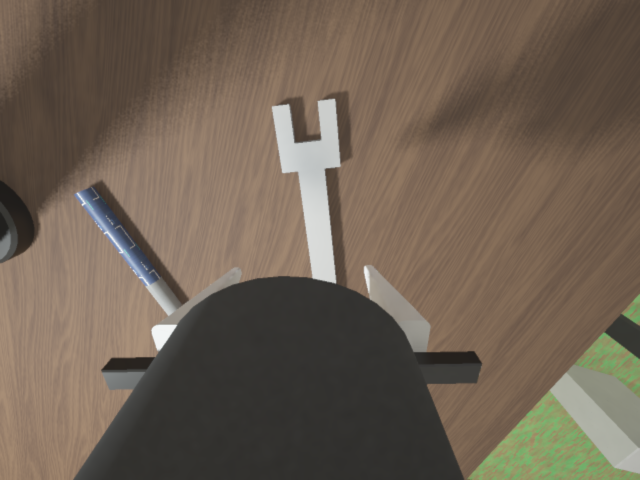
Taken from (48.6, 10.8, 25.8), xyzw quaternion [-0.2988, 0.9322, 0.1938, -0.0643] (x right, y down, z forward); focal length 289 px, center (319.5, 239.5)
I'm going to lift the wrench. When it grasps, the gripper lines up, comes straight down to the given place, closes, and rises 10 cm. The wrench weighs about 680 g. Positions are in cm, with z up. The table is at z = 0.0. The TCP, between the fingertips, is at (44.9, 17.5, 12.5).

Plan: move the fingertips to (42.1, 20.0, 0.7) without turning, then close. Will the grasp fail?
No.

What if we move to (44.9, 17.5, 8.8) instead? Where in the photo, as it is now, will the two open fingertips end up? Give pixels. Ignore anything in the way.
(255, 242) and (356, 241)

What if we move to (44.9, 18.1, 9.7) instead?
(246, 256) and (351, 254)

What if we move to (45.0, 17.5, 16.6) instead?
(214, 322) and (378, 319)

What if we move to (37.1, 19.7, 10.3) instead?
(332, 336) and (427, 334)
